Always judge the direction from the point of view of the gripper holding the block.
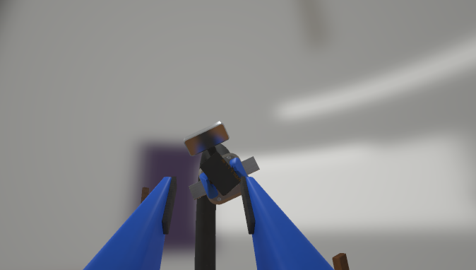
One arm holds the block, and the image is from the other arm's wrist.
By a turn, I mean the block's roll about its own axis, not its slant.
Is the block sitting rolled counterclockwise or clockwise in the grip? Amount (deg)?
clockwise, 15 degrees
